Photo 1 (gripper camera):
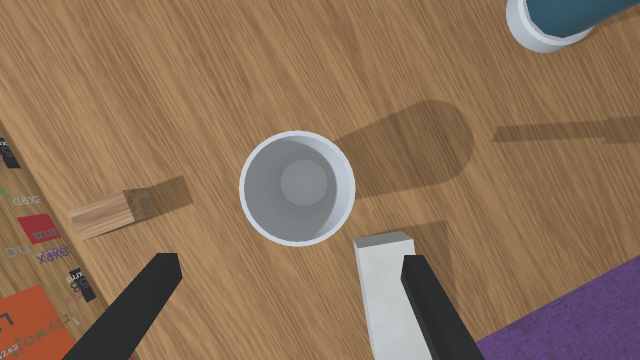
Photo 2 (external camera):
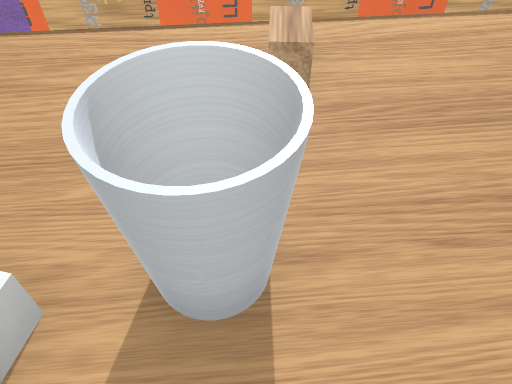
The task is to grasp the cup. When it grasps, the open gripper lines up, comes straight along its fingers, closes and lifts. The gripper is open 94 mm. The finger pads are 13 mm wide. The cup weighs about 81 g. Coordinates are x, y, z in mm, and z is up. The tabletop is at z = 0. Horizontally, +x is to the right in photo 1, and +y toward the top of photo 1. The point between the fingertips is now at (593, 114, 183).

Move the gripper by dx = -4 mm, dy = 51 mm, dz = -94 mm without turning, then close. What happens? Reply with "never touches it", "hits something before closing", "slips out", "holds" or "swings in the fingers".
holds

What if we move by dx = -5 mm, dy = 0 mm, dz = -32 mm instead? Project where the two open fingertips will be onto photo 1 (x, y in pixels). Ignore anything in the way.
(201, 243) and (372, 244)

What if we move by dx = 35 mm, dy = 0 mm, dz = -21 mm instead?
(273, 249) and (456, 250)

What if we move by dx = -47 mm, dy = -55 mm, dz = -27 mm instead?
(119, 348) and (296, 349)

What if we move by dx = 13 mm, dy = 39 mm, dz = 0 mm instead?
(211, 171) and (434, 174)
